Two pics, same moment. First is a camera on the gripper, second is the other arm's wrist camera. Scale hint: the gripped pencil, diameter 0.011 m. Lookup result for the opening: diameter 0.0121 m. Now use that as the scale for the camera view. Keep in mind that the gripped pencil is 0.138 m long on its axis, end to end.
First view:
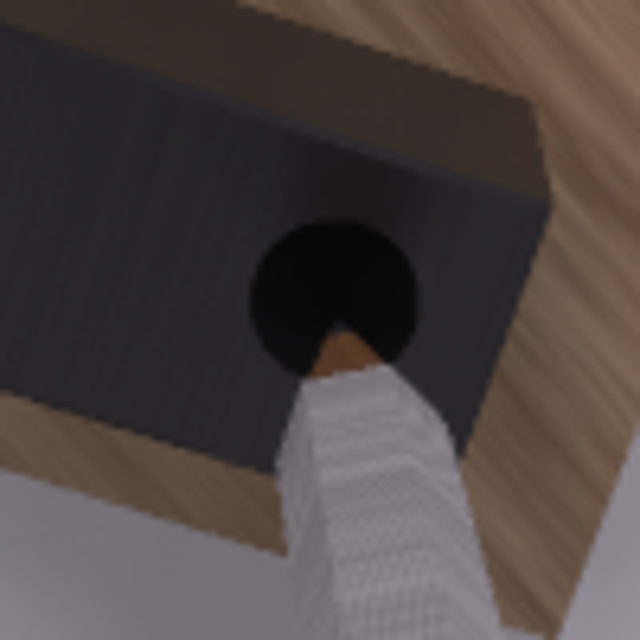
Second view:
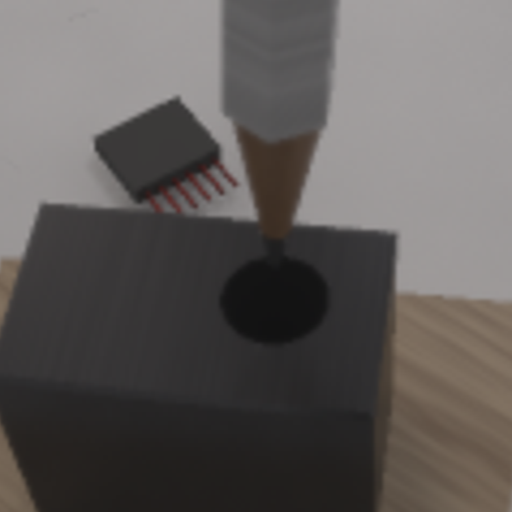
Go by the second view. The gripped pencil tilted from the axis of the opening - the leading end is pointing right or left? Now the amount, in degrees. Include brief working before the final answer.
Leading end at [275, 263]
30 mm back along its center line: [279, 53]
If it were straight, that would be at [258, 51]
The difference has a component of 20.8 px right
At about 11.18 px/mm, that's 20.8 / 11.18 = 1.9 mm
Its back end leans asin(1.9 / 30) = 4° that way, so its leading end points left
Answer: 4 degrees left
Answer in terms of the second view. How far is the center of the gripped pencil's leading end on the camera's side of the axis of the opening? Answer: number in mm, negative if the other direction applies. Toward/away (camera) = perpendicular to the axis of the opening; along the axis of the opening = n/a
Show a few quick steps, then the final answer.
The second view: leading end at [275, 263], opening at [274, 299]
The first view: leading end at [339, 330], opening at [335, 302]
Let g be the gap along the axis, d the offset away from the second view's camera, and s the offset to the right in the second view
s ≈ 0.3 mm
In the second view it looks 3.8 mm out along the axis: 0.61 g + 0.8 d = 3.8
In the first view it looks 1.9 mm out along the axis: 0.27 g - 0.96 d + 0.09 s = 1.9
Solving: g = 6.4 mm, d = -0.1 mm
Answer: 0.1
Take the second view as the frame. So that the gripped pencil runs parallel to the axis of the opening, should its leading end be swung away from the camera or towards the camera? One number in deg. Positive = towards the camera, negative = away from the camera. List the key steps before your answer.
If it were straight, the gripped pencil would be seen about 39° from end-on
It's seen about 38° from end-on
Its back end leans 39 - 38 = 1° towards the camera, so its leading end points away from the camera
Answer: 1
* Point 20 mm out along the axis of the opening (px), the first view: [333, 385]
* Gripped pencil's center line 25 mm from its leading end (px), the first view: [362, 448]
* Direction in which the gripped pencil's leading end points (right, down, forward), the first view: [-0.09, -0.36, 0.93]
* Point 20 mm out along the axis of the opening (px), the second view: [264, 175]
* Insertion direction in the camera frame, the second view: [-0.02, 0.62, 0.78]
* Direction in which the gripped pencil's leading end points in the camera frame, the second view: [-0.08, 0.62, 0.78]
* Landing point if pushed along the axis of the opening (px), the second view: [278, 300]
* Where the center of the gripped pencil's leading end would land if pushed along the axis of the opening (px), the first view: [339, 305]
